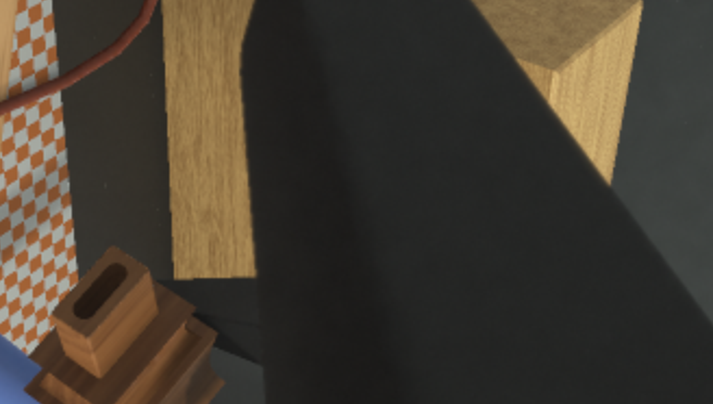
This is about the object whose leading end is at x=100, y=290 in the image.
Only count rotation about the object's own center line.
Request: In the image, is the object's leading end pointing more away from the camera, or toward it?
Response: toward

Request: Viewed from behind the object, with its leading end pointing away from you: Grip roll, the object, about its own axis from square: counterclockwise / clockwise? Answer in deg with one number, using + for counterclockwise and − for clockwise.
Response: 15.8
